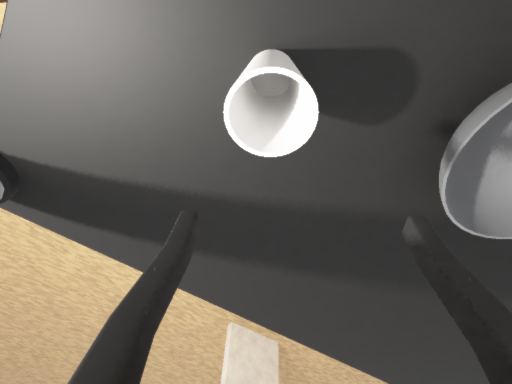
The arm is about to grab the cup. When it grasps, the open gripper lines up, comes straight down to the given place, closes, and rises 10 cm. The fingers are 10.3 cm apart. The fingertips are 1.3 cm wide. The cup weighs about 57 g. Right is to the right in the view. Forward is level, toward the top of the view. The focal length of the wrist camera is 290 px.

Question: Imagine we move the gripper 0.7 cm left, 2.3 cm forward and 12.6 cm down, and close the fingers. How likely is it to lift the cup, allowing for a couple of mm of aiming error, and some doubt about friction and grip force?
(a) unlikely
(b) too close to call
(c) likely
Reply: c

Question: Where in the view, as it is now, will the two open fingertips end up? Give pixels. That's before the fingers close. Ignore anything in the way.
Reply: (218, 90) and (348, 90)

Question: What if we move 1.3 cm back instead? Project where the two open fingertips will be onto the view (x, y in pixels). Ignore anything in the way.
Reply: (201, 237) and (396, 242)

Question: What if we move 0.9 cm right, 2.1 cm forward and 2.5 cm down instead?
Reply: (219, 159) and (417, 162)

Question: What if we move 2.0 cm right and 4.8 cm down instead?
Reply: (245, 169) and (410, 172)

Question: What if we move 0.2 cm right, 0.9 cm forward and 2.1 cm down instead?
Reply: (207, 181) and (398, 185)

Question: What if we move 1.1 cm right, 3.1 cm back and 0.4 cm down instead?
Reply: (225, 254) and (404, 260)

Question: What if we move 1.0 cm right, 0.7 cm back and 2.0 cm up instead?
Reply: (213, 260) and (436, 267)

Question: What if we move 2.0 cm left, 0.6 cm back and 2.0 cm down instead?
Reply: (172, 203) and (352, 207)

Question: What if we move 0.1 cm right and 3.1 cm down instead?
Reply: (211, 183) and (387, 186)
